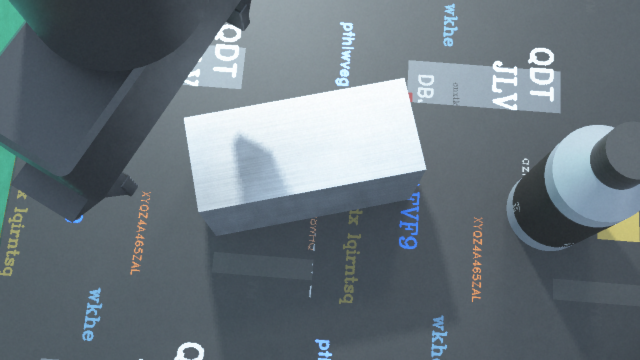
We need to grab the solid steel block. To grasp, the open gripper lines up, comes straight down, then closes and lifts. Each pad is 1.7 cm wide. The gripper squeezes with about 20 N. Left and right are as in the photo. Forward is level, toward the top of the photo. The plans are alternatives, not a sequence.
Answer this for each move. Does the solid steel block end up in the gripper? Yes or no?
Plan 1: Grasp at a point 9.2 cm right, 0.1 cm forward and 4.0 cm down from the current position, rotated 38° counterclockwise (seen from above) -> No
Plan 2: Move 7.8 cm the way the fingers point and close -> No
